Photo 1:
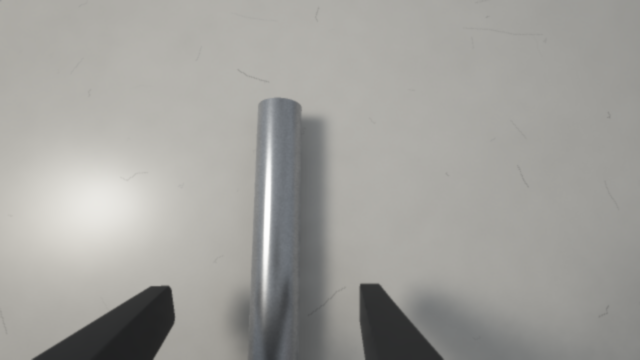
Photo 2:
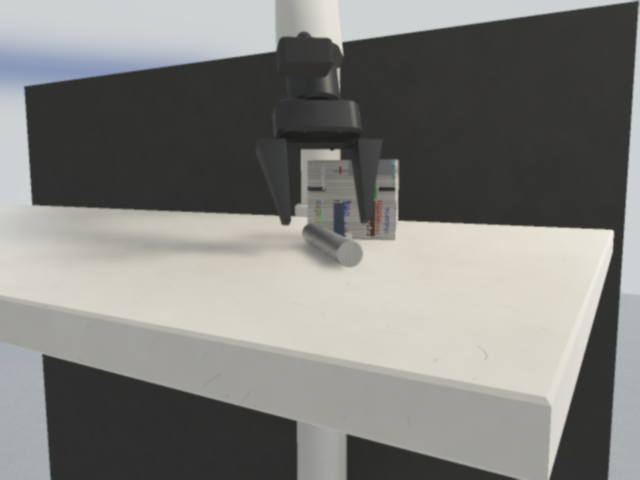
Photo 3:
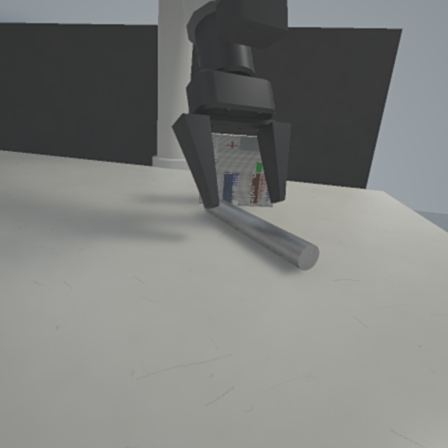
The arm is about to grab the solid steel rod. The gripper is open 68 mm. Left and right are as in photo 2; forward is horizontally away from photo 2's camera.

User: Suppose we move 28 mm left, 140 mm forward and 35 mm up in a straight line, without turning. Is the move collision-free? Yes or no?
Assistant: No
